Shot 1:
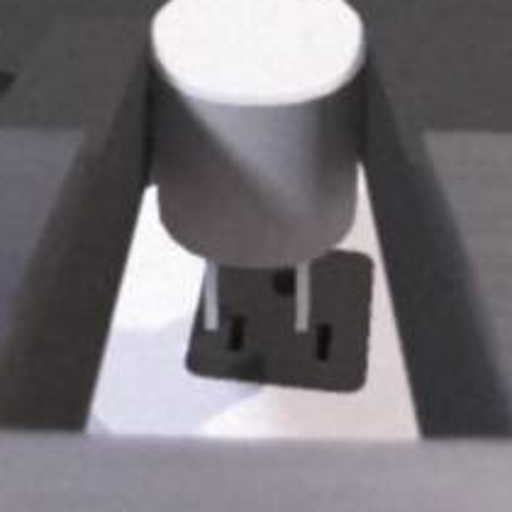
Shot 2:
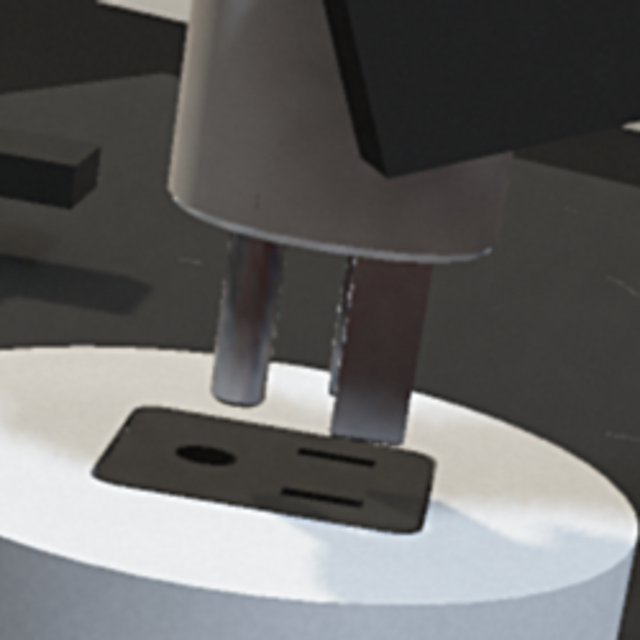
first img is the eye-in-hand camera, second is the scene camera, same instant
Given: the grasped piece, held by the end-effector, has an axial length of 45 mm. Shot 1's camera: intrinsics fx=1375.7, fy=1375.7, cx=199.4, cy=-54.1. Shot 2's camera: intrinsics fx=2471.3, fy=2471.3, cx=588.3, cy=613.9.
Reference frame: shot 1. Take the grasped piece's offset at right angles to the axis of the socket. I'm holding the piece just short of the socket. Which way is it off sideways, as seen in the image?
Left.

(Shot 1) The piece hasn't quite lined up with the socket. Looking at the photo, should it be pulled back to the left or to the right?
It should be pulled back to the right.

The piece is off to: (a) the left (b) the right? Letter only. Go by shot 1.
a

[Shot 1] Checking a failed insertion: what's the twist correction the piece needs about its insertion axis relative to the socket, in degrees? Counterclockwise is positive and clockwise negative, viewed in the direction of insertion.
-7°

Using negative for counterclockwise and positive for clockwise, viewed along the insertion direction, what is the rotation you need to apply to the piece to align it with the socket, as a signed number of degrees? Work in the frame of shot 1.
+7°

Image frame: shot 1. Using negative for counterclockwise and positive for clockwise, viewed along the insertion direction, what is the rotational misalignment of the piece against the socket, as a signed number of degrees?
-7°

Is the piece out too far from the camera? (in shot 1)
No

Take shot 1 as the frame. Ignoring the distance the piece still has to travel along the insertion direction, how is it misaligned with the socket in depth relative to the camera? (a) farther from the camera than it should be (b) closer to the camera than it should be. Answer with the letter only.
b

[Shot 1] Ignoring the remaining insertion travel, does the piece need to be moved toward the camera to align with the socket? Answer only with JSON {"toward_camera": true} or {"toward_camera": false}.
{"toward_camera": false}
